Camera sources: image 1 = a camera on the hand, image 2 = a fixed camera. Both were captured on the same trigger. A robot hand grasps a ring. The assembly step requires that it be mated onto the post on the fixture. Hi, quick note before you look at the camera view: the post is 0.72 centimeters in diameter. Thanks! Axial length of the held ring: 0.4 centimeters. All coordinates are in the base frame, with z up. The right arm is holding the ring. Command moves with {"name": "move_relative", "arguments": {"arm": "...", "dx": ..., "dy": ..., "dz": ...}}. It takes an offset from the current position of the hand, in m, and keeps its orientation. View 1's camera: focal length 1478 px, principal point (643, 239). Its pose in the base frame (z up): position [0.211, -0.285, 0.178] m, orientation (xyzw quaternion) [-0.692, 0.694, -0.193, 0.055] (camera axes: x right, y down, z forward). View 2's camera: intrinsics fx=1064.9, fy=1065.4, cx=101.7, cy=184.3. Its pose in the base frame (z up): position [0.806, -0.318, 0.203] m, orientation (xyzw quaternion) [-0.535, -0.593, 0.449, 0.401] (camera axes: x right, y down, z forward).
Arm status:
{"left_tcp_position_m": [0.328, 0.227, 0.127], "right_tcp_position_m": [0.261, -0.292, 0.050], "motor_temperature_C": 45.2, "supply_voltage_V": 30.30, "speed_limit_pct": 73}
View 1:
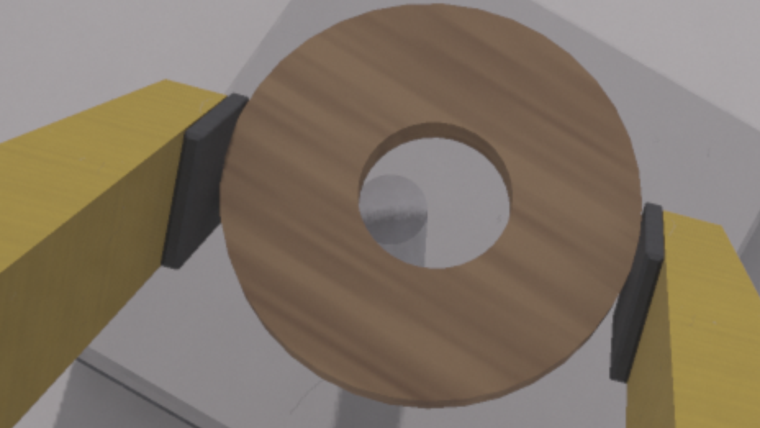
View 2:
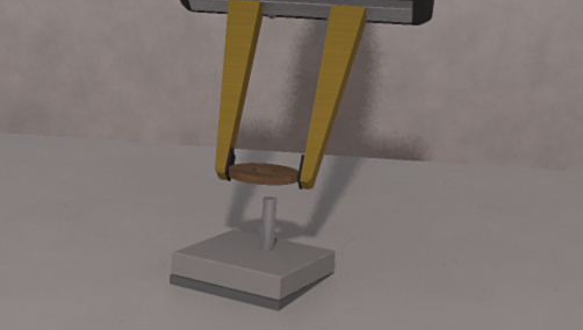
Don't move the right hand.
{"name": "move_relative", "arguments": {"arm": "right", "dx": 0.000, "dy": 0.000, "dz": 0.000}}
